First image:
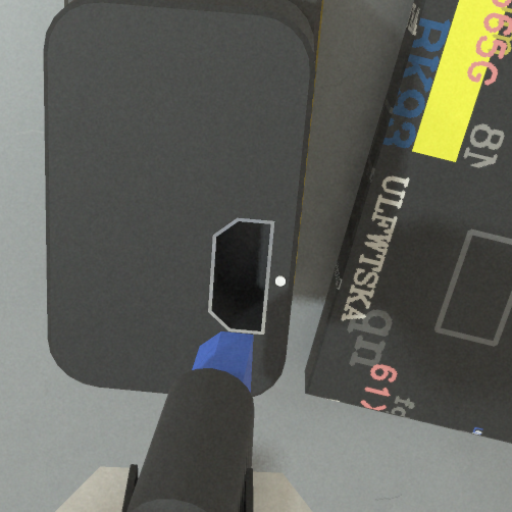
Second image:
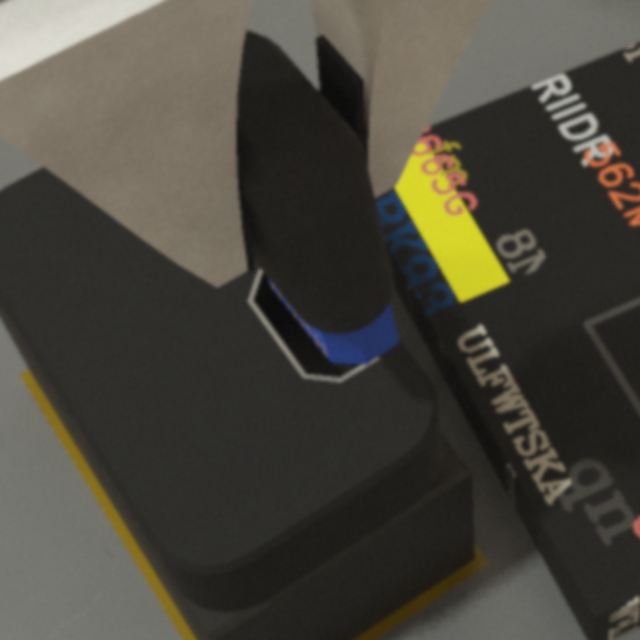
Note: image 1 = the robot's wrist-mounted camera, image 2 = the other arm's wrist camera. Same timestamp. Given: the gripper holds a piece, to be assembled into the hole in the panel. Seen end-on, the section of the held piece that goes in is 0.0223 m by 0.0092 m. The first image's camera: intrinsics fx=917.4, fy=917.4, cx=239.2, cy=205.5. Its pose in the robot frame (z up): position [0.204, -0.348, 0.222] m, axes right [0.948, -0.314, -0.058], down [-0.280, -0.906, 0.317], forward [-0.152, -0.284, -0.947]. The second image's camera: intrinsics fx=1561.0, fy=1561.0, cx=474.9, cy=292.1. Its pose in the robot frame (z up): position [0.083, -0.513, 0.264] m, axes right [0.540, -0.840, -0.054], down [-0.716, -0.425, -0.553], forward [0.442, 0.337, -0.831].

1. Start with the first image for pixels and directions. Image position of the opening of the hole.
(239, 276)
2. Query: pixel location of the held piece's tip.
(224, 386)
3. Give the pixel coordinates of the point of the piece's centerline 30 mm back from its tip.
(195, 502)
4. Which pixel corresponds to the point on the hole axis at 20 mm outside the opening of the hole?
(232, 330)
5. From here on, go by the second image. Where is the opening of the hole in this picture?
(306, 320)
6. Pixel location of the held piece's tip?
(327, 305)
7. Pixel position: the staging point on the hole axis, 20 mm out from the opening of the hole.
(291, 253)
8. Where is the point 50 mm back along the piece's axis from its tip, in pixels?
(262, 102)
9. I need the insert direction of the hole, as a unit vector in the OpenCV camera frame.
[0.01, 0.50, 0.86]
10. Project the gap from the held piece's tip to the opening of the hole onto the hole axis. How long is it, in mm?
20.9 mm
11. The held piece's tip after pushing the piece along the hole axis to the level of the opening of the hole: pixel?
(340, 373)
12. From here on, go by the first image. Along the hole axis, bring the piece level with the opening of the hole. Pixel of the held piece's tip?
(233, 326)
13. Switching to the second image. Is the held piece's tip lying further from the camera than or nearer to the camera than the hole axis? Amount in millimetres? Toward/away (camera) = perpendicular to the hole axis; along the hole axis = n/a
nearer, 10.3 mm
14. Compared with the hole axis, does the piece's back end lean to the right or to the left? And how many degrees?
left, 3.4°
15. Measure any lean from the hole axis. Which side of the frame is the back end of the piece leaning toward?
Left
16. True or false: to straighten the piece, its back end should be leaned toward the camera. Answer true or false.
false
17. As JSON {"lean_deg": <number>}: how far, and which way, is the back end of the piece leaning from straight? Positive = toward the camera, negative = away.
{"lean_deg": 1.5}
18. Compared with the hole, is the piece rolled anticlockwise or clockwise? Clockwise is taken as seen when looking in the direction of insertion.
anticlockwise
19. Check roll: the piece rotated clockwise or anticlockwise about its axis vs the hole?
anticlockwise
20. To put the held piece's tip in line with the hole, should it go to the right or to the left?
left
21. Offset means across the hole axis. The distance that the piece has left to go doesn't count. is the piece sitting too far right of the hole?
yes
